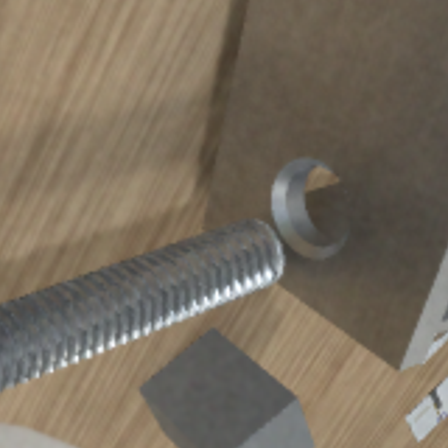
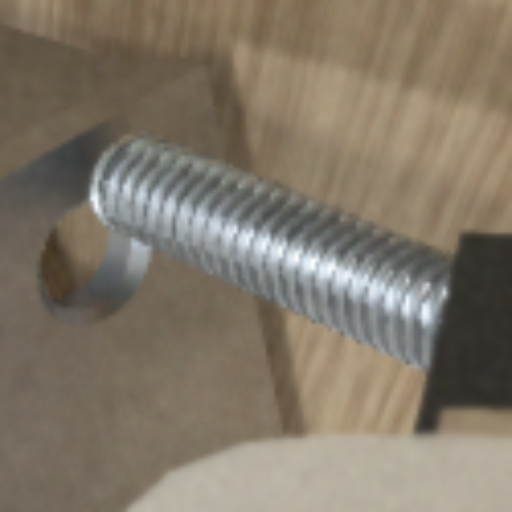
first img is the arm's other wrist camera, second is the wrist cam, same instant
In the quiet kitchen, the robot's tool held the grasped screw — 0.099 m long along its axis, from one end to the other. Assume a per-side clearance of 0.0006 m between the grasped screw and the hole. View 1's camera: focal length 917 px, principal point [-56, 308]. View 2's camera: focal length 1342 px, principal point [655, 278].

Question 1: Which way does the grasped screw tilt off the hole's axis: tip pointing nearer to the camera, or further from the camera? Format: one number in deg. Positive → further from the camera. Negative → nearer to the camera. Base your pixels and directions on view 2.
2
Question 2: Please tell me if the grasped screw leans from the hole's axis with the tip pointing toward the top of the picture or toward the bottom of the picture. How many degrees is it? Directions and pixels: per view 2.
2° up
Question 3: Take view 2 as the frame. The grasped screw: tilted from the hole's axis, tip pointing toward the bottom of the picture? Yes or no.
No
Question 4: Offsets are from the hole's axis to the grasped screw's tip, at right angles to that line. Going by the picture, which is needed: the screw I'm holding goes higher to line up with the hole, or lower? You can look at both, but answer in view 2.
lower
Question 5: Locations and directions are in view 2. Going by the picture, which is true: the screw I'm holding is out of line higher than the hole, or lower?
higher
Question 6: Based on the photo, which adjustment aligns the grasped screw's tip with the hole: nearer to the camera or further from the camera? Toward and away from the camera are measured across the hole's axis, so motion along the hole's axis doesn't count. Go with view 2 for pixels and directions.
Further
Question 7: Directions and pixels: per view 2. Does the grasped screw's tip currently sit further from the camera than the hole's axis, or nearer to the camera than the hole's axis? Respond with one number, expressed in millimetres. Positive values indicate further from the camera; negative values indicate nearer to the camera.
-5.0
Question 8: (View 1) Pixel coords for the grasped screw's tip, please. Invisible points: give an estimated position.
[257, 252]
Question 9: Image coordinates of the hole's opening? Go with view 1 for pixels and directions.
[309, 209]
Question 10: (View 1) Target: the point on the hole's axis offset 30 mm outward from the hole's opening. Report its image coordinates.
[193, 243]
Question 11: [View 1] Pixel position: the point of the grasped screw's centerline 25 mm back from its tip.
[168, 285]
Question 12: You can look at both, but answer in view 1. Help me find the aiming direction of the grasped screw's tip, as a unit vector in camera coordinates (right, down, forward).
[0.86, -0.29, 0.41]
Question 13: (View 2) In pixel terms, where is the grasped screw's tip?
[132, 181]
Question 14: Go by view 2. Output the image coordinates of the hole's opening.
[96, 260]
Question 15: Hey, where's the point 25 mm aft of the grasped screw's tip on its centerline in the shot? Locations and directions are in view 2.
[253, 233]
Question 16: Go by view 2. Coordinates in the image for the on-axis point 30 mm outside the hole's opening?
[246, 320]
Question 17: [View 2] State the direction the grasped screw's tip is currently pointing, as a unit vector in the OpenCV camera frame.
[-0.85, -0.32, 0.42]
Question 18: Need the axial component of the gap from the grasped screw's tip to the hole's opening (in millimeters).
5.1
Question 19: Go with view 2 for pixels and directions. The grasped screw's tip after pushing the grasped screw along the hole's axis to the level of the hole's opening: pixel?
[107, 172]
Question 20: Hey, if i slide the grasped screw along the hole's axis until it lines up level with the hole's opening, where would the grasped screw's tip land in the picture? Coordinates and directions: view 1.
[275, 246]
